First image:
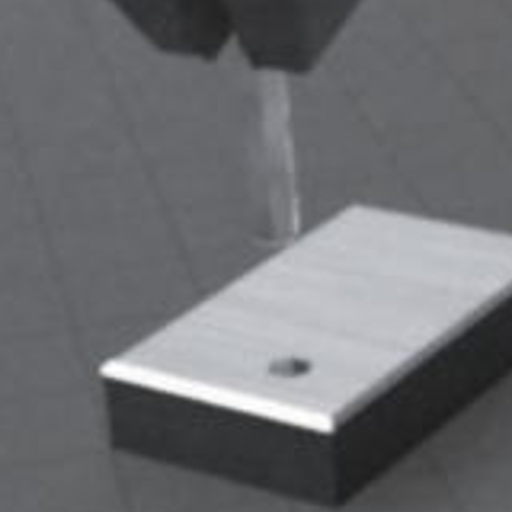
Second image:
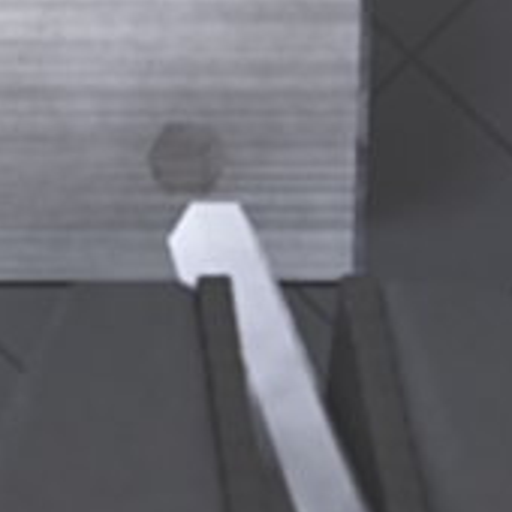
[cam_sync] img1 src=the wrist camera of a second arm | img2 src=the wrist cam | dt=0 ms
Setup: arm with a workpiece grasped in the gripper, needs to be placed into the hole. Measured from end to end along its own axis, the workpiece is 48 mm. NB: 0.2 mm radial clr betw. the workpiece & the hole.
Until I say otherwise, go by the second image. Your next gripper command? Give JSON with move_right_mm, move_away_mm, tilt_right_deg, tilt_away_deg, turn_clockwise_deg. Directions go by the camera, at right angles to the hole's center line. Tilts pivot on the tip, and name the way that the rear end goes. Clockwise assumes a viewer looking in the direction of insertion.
{"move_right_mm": 0.1, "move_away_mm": 0.1, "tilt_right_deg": 0, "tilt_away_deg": 0, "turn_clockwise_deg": 0}
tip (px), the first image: [277, 238]
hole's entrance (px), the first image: [289, 367]
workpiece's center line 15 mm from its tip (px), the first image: [264, 102]
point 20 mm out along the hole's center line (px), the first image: [274, 193]
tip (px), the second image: [213, 238]
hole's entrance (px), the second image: [187, 159]
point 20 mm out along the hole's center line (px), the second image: [227, 270]
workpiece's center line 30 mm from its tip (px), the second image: [296, 472]
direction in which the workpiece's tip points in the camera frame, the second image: [0.00, -0.17, 0.98]
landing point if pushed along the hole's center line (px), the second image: [185, 158]
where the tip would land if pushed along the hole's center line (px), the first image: [288, 367]
